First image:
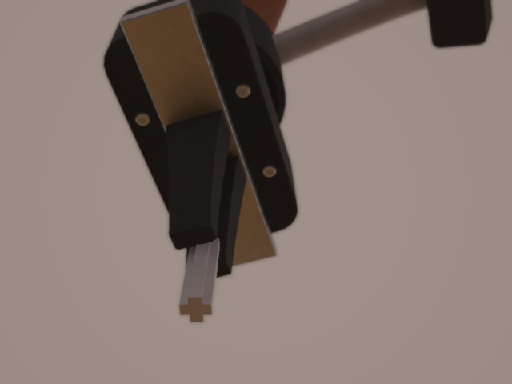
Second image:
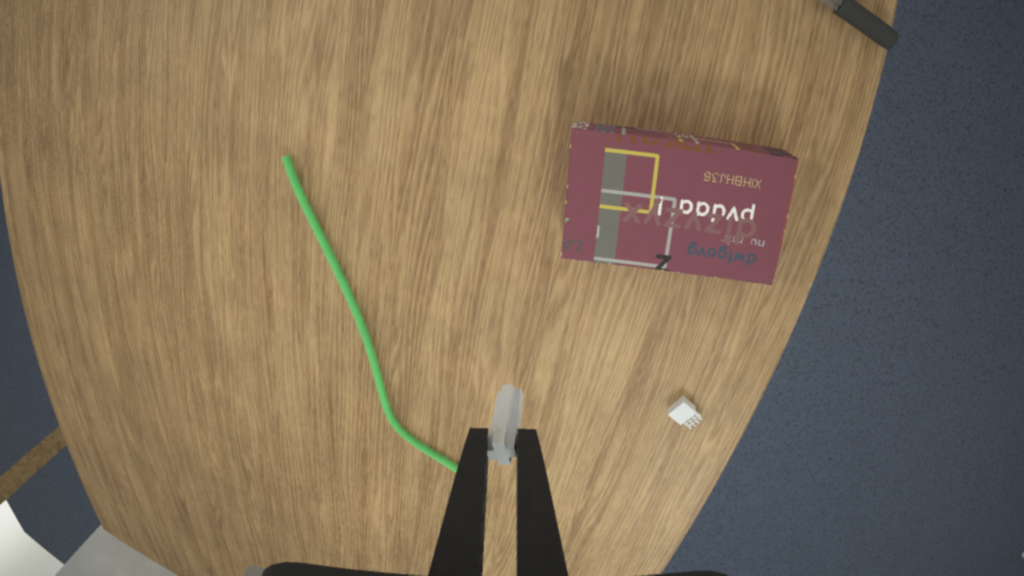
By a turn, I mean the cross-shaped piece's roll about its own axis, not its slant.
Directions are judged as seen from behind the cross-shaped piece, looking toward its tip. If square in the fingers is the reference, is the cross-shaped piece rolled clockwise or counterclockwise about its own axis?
counterclockwise

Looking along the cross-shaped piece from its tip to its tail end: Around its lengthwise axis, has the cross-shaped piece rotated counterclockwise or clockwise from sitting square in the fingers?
clockwise
